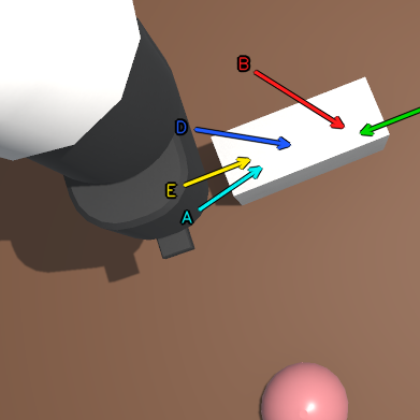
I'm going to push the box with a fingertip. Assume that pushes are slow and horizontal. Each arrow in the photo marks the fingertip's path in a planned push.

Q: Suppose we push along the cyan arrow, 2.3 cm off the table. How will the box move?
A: It slides along with almost no turn.
